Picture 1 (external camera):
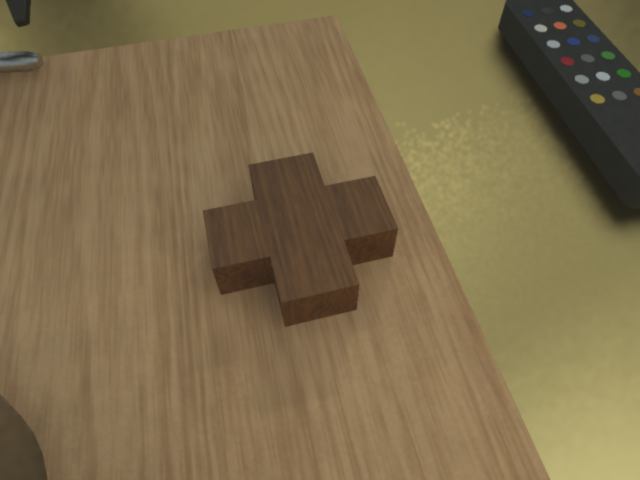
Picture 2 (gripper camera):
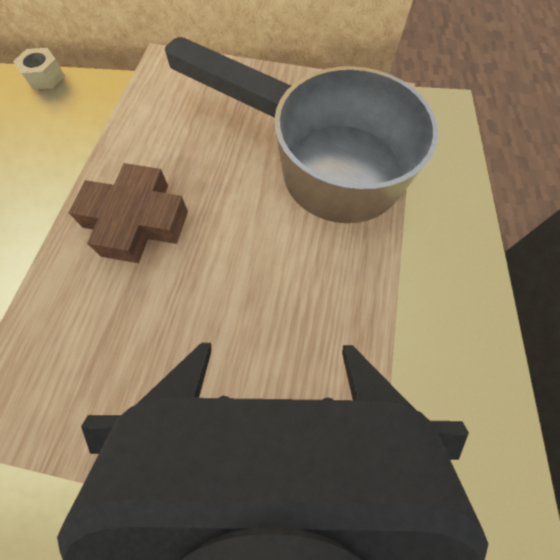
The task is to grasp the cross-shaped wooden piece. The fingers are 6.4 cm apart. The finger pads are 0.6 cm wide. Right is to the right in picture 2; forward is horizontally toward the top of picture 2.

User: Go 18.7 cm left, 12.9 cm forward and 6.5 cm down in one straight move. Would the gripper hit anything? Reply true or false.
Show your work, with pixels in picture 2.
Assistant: Path of the gripper's tip: (277, 347) to (41, 203)
Height above the table: 6.5 cm to 0.0 cm
After 16.6 cm, a finger hits the cross-shaped wooden piece at (135, 231).
Answer: true
